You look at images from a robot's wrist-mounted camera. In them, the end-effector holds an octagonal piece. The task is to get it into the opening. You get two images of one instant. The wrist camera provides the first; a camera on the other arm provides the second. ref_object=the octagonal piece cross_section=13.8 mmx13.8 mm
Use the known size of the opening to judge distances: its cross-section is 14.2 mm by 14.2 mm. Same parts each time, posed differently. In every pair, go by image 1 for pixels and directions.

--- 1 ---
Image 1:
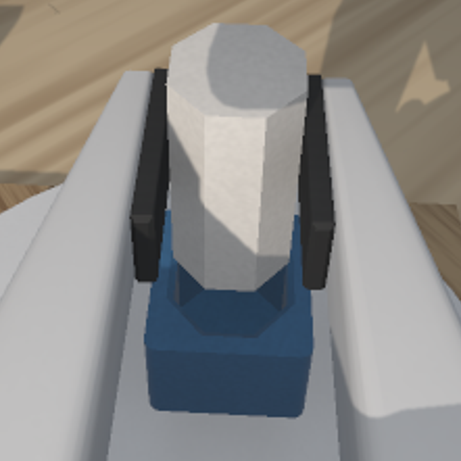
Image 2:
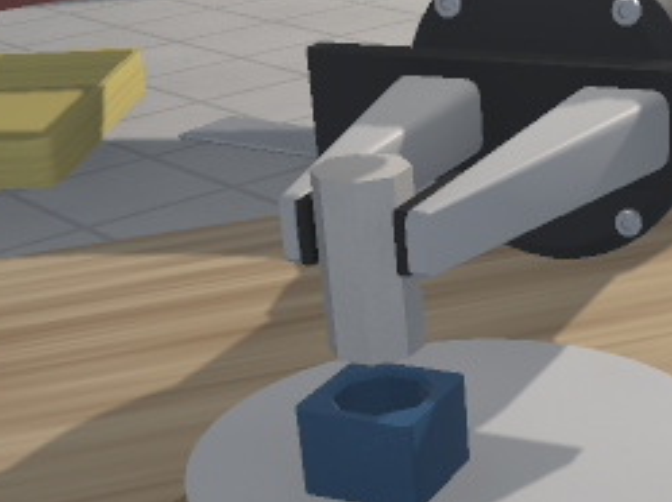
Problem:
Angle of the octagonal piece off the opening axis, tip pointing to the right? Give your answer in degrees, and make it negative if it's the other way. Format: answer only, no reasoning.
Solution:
0
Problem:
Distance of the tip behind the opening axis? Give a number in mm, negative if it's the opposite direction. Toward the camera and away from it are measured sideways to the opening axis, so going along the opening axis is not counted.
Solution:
0.1
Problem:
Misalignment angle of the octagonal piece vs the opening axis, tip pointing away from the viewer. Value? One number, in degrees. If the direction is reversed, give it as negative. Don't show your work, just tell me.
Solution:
0
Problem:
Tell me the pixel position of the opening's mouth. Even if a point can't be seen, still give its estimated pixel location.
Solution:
[231, 276]

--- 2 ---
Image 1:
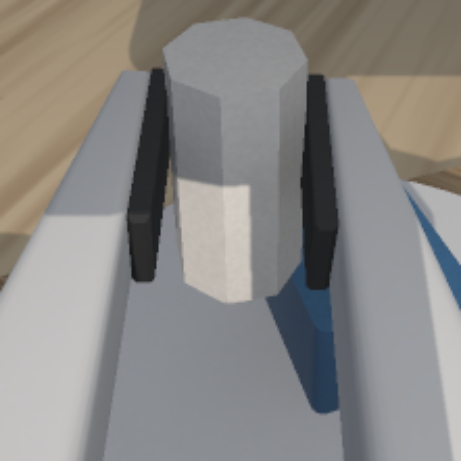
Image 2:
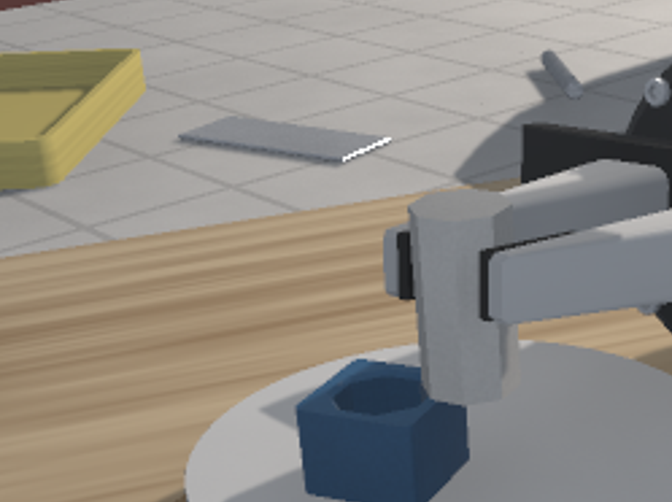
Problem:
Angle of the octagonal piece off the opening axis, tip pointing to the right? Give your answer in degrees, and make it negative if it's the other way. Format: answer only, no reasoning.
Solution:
0
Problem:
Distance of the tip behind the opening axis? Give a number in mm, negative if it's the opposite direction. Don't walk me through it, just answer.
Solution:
-5.7
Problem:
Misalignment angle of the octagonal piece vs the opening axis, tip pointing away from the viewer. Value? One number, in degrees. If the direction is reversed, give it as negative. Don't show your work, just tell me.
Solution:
0
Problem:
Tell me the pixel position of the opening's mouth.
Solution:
[362, 247]

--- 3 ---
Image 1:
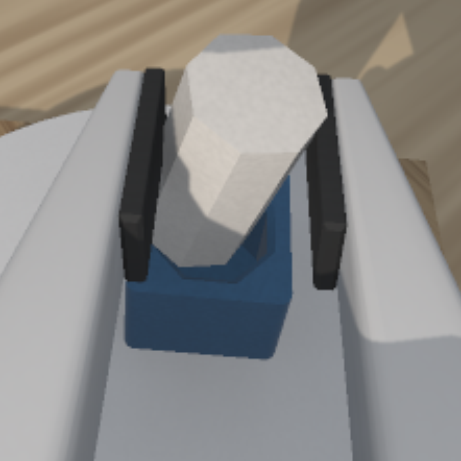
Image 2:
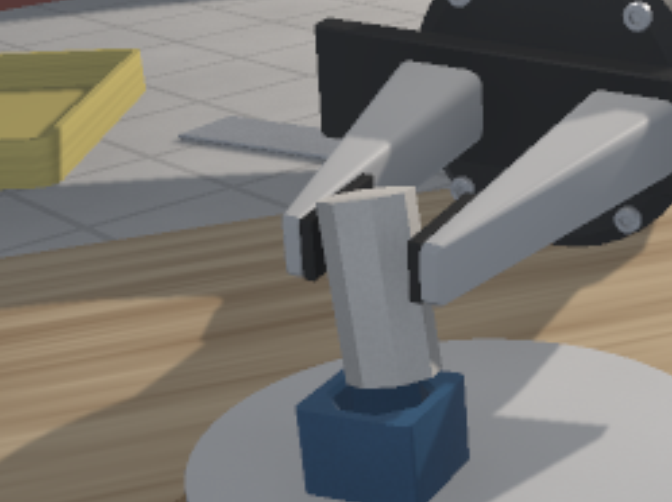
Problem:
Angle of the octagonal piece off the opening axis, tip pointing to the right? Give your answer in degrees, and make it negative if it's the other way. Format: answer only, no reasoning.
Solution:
-9
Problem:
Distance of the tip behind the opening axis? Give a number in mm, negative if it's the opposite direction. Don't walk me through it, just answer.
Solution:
-0.5
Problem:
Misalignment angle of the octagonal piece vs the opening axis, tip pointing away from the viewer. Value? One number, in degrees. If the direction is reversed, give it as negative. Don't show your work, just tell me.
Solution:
7
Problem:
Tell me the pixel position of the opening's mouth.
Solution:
[213, 223]

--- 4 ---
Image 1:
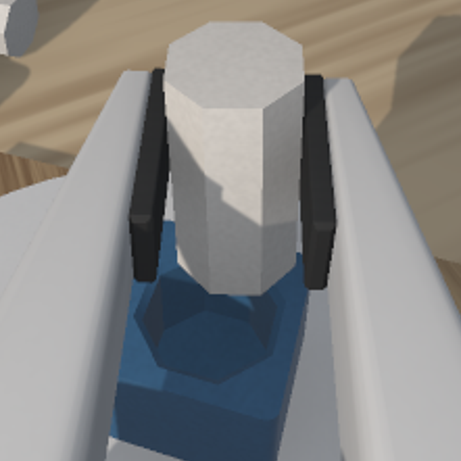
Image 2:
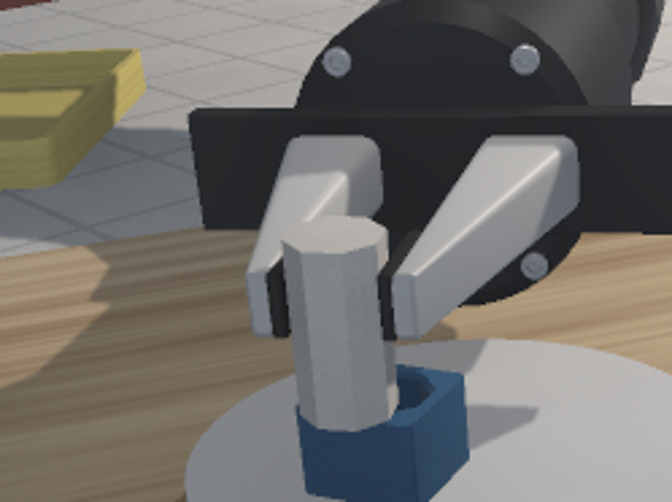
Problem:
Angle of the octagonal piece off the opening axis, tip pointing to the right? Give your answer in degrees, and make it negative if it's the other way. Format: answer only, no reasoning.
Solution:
2
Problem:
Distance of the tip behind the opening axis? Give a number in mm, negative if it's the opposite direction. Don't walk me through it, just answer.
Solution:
7.9
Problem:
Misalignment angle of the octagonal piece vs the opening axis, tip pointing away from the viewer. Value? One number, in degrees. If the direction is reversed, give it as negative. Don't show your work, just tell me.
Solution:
-2
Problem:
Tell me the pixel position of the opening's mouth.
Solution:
[210, 308]
